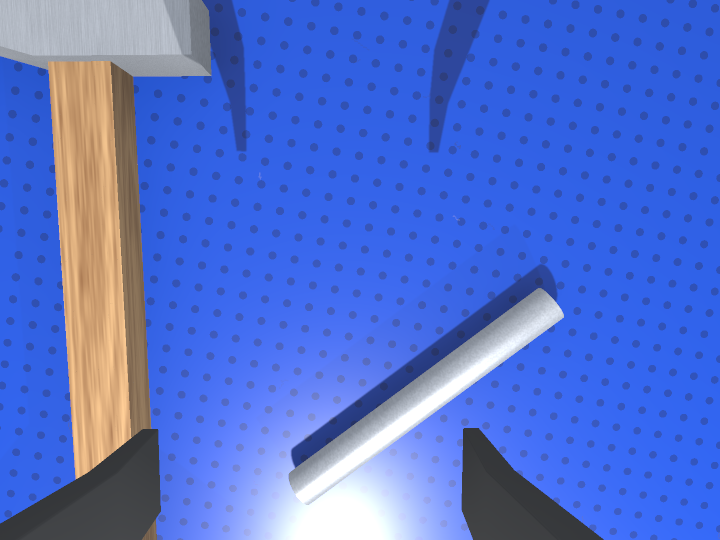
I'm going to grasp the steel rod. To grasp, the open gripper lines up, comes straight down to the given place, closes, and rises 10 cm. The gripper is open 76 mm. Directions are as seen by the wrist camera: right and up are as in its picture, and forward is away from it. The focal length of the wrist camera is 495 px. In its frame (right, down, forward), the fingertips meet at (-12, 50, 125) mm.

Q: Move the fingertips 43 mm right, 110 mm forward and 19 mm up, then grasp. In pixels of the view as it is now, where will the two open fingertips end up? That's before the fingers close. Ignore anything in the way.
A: (344, 336) and (504, 337)

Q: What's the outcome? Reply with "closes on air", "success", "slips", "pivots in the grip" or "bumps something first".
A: bumps something first
